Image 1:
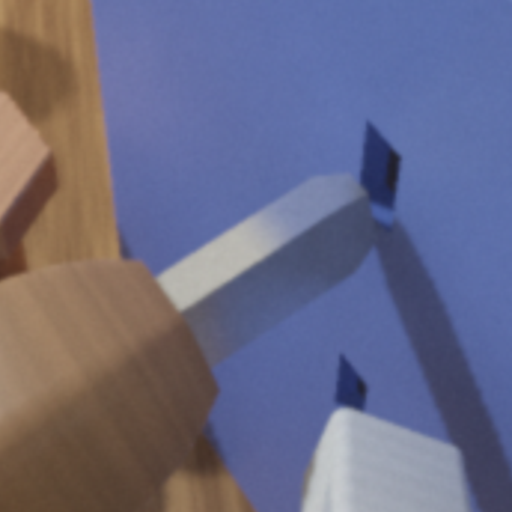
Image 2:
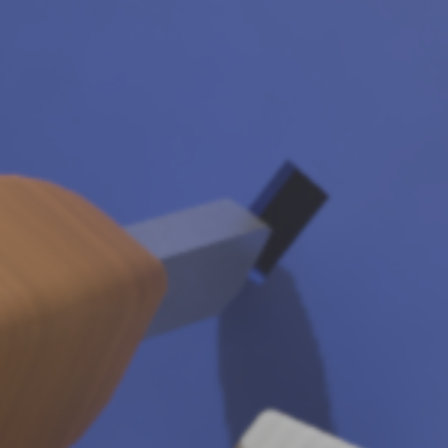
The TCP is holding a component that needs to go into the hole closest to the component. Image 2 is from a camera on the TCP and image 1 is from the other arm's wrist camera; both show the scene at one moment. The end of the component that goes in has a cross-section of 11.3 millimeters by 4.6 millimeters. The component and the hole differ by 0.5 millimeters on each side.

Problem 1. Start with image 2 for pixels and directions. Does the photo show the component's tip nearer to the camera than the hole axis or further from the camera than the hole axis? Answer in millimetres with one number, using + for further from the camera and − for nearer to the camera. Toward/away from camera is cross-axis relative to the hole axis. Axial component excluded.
2.9
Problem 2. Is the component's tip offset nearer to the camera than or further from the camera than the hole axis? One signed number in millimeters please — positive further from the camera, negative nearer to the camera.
2.9
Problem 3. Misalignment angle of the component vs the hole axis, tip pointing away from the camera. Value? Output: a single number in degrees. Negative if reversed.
-8
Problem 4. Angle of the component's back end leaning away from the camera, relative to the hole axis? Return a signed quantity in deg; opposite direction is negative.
8
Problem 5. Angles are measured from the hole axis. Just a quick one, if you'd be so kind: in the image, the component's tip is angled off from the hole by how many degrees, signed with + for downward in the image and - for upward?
-7°
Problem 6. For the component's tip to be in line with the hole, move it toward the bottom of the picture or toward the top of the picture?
up
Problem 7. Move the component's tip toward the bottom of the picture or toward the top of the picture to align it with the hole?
up
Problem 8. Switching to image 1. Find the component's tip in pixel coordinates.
(364, 206)
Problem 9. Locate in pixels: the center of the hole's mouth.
(378, 178)
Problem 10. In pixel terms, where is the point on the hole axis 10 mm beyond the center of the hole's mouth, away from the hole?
(291, 223)
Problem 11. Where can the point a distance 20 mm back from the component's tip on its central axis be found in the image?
(191, 319)
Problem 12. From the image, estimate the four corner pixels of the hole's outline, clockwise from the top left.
(366, 118), (401, 157), (390, 235), (357, 197)
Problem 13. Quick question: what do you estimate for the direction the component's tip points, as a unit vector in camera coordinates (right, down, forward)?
[0.82, -0.52, 0.24]
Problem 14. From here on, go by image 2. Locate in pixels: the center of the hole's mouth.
(272, 223)
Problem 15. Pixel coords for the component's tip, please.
(243, 250)
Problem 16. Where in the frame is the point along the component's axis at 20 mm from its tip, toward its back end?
(113, 290)
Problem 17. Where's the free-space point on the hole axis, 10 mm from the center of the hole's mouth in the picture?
(221, 227)
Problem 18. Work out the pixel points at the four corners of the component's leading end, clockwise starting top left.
(246, 209), (272, 229), (240, 290), (215, 269)
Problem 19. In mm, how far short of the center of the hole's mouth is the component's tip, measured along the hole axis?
1.3 mm
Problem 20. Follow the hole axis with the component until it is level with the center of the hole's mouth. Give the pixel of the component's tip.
(250, 249)
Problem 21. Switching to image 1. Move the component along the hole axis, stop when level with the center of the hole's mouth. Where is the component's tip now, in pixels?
(374, 200)
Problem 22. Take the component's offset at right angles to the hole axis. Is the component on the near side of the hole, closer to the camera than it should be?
No
